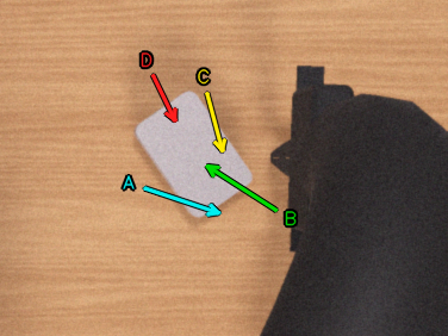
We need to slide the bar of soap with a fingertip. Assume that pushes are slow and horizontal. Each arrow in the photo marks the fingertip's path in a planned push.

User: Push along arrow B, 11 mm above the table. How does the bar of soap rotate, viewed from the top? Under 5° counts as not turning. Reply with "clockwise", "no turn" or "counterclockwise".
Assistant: no turn
